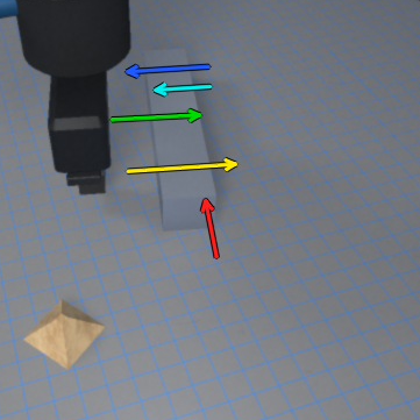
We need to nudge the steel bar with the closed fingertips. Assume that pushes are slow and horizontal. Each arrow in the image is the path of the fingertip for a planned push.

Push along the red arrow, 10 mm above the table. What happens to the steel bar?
It slides along with almost no turn.
